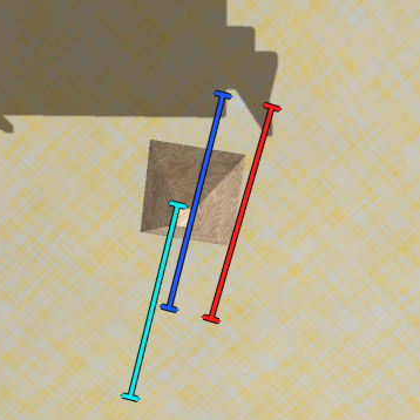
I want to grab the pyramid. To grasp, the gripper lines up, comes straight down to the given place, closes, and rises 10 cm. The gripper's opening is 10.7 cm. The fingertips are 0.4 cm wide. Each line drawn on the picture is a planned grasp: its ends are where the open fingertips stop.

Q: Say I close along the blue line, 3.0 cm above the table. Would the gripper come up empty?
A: No.
